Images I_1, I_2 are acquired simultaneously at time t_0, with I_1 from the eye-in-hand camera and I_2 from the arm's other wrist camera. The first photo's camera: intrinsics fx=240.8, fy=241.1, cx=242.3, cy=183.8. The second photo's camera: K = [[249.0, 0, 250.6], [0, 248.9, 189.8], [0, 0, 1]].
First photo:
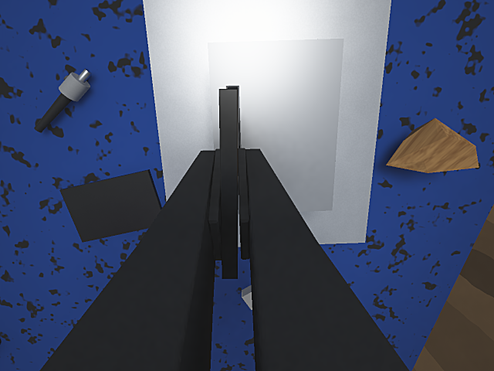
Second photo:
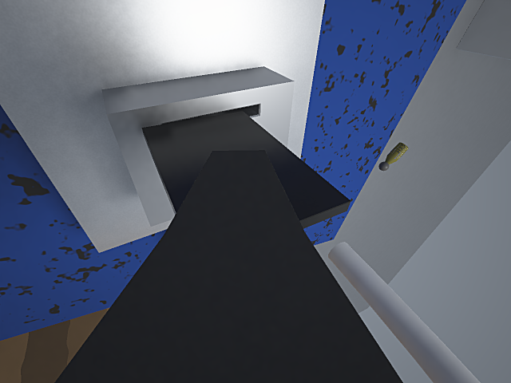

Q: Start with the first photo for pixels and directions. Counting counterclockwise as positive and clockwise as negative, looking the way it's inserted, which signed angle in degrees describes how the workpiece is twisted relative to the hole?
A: -2°
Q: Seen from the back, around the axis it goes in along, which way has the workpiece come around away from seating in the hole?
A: Clockwise
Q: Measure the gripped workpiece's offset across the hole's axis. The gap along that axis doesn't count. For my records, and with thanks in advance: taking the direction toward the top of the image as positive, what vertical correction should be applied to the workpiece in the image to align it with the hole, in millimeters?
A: +9 mm
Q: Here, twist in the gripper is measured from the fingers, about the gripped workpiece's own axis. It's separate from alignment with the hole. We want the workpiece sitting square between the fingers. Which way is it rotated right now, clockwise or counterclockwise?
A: Right now it's rotated clockwise, by 2°.
